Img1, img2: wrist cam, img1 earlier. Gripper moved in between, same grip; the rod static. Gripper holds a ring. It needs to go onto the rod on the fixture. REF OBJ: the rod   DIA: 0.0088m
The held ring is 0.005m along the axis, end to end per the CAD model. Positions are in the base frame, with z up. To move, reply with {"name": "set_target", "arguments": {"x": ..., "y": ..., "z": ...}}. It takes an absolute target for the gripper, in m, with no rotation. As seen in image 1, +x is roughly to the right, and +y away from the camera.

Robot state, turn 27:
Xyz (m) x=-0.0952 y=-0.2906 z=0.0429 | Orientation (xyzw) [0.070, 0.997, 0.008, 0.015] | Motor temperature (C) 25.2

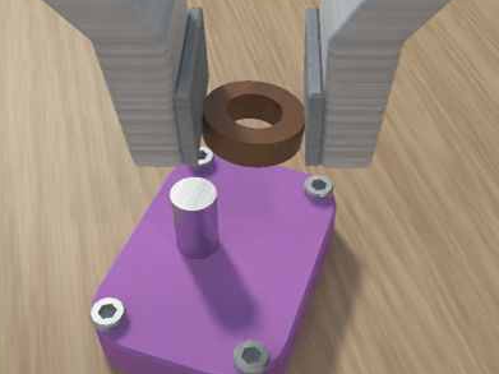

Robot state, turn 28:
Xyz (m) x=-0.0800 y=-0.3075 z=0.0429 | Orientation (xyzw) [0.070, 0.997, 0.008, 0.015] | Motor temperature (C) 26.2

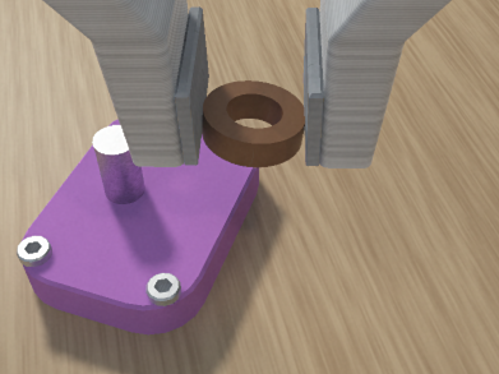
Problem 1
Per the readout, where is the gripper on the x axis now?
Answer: -0.0800 m
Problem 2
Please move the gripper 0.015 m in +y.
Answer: {"name": "set_target", "arguments": {"x": -0.0800, "y": -0.2925, "z": 0.0429}}
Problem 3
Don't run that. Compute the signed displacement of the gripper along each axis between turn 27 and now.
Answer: x=0.0152 y=-0.0169 z=0.0000
